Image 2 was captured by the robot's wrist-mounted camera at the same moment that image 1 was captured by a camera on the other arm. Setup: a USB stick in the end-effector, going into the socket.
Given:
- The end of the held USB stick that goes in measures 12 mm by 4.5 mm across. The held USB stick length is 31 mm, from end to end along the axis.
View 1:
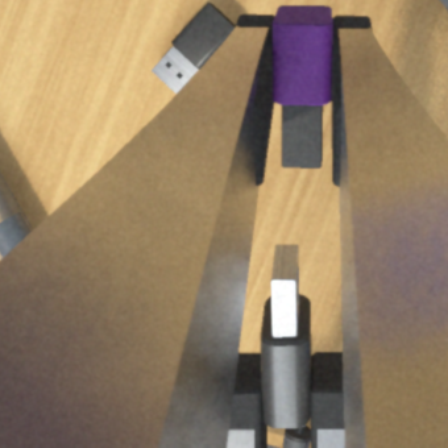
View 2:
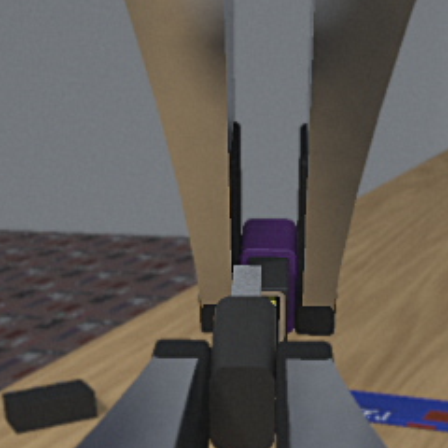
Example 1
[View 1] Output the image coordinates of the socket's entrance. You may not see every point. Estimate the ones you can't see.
[302, 153]

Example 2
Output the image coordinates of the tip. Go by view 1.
[285, 261]

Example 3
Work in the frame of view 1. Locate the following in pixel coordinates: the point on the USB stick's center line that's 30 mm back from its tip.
[287, 394]

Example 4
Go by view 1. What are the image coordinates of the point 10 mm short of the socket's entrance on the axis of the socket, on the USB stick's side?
[302, 200]

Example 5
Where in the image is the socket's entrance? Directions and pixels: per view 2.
[266, 326]

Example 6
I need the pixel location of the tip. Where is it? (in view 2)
[247, 297]

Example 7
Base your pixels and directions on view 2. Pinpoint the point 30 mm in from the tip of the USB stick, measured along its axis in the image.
[242, 407]

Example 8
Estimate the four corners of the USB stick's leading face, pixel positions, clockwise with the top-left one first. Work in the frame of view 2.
[233, 264], [261, 264], [261, 329], [233, 329]

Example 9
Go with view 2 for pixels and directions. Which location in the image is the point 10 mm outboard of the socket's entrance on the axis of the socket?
[265, 353]

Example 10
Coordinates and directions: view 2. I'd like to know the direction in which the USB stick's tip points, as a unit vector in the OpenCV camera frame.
[-0.01, -0.58, 0.82]

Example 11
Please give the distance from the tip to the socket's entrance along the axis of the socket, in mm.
16 mm

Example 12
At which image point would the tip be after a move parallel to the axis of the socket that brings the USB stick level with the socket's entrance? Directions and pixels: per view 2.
[251, 256]

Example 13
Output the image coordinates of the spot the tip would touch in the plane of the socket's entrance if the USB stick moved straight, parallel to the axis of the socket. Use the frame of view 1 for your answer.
[285, 182]

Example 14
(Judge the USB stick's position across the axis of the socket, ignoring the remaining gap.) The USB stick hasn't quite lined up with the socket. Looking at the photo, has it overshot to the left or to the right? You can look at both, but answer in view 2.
It has overshot to the left.

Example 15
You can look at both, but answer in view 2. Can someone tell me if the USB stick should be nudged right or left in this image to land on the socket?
It should be nudged right.

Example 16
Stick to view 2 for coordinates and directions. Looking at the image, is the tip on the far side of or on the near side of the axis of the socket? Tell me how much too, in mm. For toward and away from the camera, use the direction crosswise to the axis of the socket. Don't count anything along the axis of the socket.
Near side, 13 mm

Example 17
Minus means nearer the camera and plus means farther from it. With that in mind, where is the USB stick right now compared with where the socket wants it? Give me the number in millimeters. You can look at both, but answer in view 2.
-13 mm

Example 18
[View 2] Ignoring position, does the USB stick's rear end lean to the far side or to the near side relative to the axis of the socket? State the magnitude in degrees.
Far side, 3°

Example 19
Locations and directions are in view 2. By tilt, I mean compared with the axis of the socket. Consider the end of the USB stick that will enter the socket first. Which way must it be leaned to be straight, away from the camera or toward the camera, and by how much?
Away from the camera, 3°

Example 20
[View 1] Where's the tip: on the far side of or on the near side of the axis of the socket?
Near side
